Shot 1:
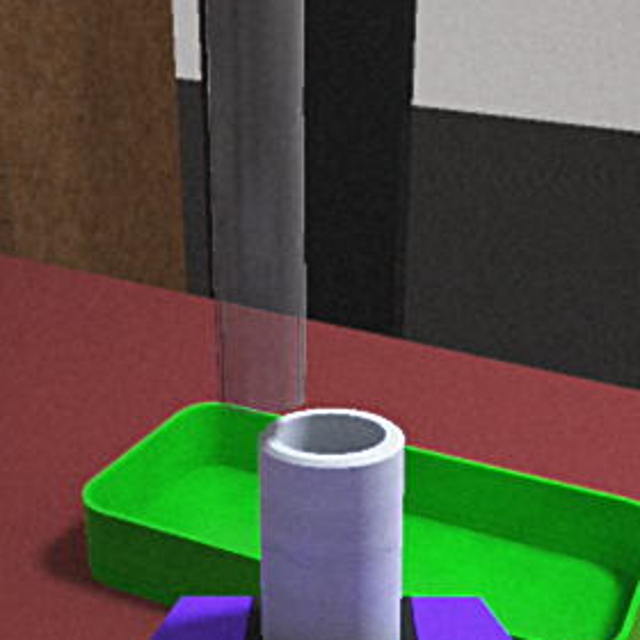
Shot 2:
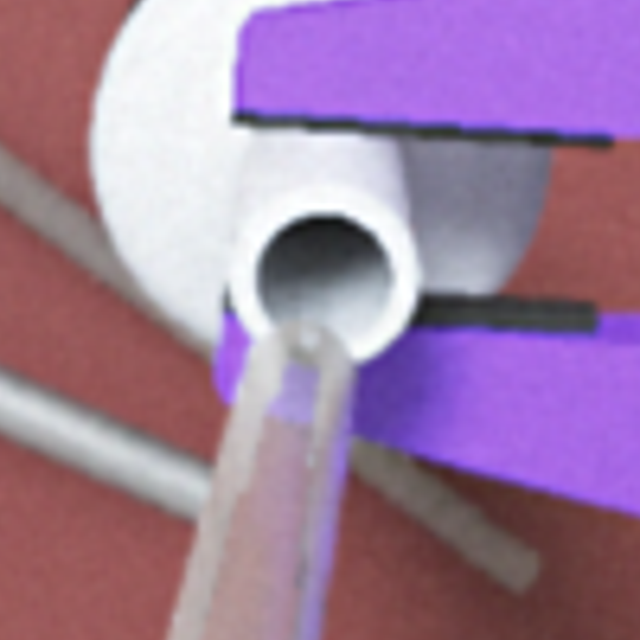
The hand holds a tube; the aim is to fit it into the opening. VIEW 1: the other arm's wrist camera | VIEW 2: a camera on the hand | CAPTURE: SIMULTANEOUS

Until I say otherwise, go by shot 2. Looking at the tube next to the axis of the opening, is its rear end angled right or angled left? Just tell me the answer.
left
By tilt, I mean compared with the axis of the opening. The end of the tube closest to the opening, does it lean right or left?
It leans right.
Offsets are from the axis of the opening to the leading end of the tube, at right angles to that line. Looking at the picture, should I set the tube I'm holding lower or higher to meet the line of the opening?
higher
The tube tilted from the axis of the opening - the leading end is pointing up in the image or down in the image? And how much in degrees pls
0°
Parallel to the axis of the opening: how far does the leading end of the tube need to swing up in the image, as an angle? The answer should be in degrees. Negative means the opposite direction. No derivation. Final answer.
0
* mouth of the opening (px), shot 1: (331, 433)
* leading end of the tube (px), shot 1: (261, 400)
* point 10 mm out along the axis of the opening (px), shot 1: (331, 305)
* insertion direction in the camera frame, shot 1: [0.00, 0.95, 0.30]
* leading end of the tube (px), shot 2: (300, 375)
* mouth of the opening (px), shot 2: (324, 280)
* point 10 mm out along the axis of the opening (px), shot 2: (324, 321)
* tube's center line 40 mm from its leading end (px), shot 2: (253, 601)
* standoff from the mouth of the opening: 2 mm
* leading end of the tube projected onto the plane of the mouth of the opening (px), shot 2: (300, 365)
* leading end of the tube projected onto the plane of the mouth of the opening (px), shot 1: (262, 427)
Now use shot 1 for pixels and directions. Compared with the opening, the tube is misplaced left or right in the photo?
Left
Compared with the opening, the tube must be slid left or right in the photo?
Right
